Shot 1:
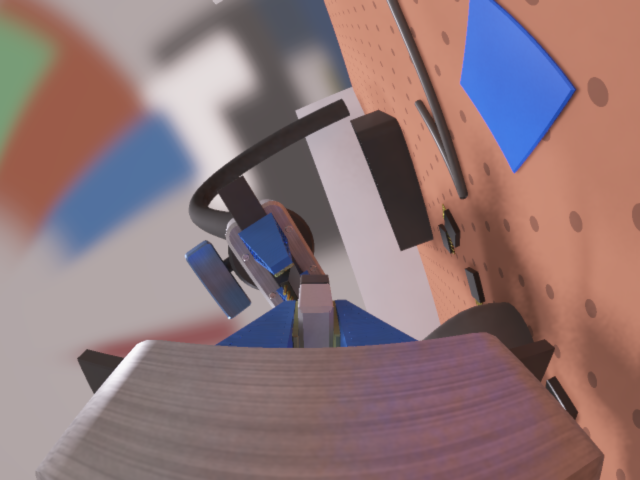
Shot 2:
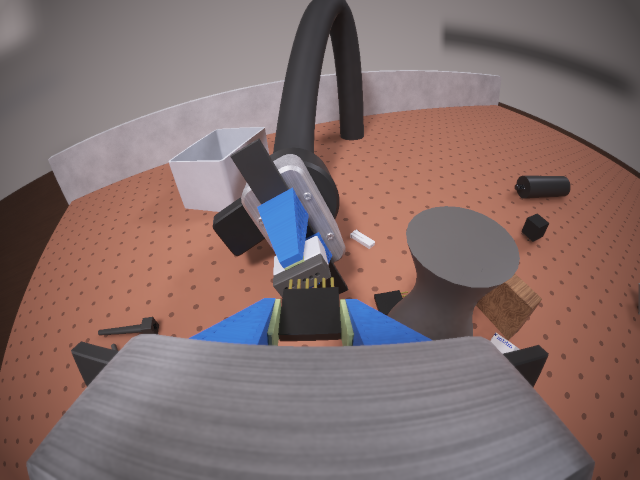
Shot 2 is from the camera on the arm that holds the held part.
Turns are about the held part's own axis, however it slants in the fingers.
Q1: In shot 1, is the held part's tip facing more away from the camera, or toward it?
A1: toward
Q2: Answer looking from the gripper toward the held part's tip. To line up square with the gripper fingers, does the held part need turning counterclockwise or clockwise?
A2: clockwise
